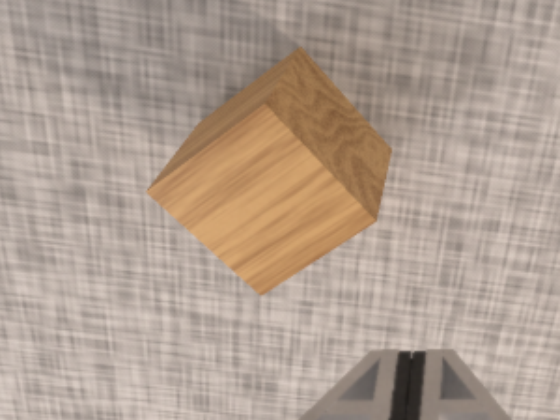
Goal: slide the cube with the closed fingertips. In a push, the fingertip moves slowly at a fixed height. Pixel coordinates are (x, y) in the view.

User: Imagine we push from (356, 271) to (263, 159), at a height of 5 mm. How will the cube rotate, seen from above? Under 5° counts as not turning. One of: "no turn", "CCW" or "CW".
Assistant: CW
